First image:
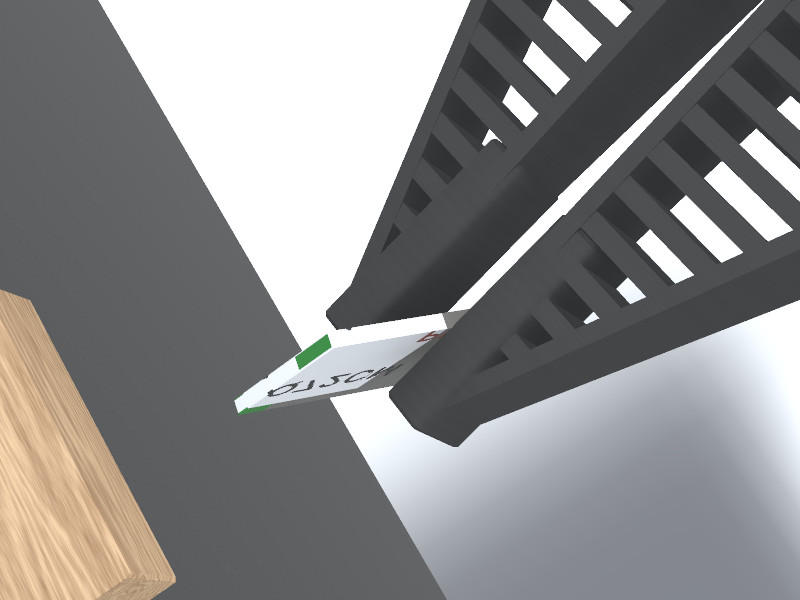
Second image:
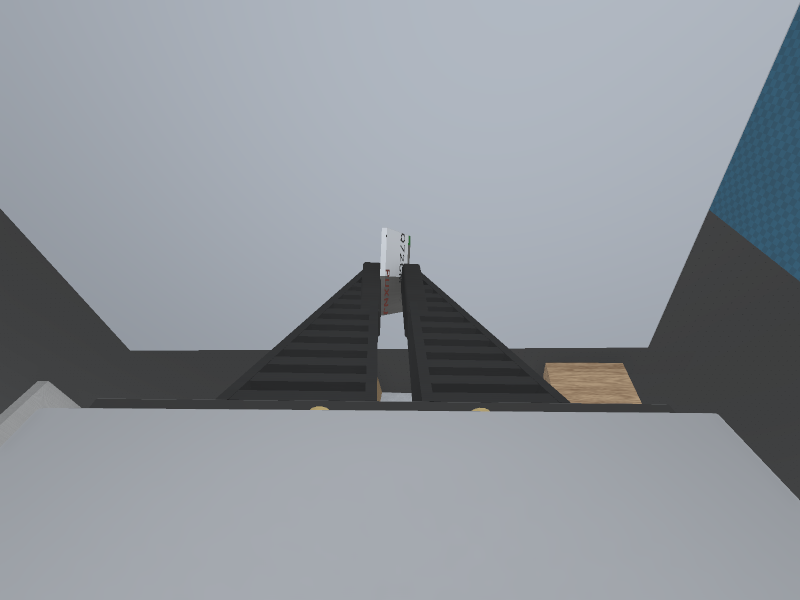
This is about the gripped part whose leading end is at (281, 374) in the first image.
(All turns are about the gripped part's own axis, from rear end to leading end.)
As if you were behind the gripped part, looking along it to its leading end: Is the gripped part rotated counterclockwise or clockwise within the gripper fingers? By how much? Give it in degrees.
26.6° counterclockwise
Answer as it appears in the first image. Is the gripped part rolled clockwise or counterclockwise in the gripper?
clockwise
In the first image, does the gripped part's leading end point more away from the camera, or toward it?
toward
